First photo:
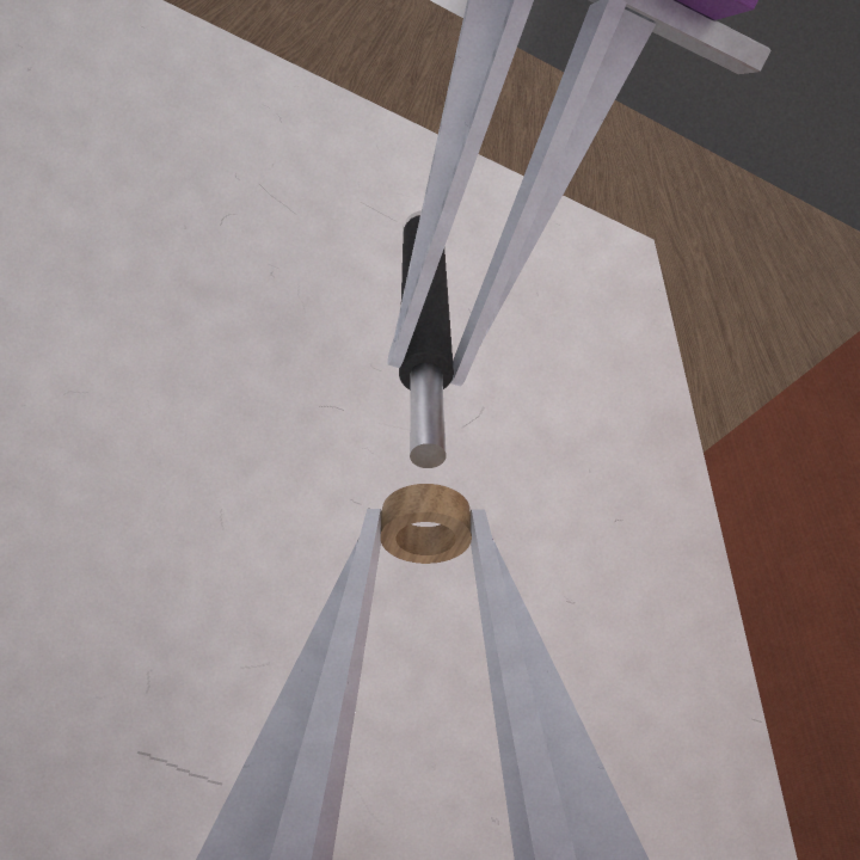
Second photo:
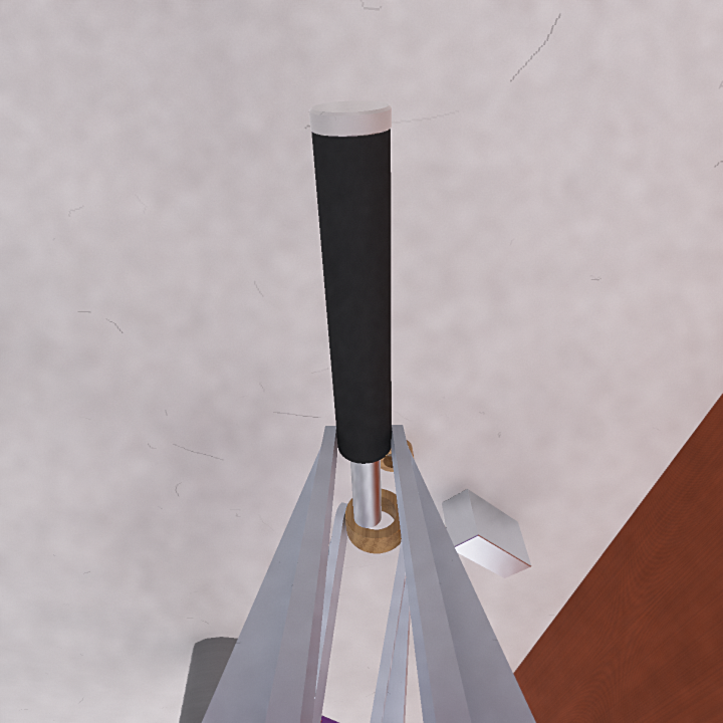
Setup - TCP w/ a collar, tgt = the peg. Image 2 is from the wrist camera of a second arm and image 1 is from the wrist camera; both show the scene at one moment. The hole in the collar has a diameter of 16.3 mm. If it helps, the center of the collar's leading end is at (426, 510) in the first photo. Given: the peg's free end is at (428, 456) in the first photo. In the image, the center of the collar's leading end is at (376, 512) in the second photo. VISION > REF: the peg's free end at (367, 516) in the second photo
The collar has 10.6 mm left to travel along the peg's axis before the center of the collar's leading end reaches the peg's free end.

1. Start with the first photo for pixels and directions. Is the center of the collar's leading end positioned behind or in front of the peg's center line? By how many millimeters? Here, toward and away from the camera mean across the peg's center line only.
11.1 mm behind

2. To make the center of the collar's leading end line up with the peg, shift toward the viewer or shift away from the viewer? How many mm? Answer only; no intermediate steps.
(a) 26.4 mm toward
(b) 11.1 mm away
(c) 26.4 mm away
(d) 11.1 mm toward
d
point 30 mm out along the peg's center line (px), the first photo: (429, 544)
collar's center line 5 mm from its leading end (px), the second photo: (376, 519)
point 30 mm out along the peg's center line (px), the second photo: (369, 564)
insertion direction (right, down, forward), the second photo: [-0.03, -0.83, -0.56]
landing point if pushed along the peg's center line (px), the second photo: (375, 494)
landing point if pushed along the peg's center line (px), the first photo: (425, 481)
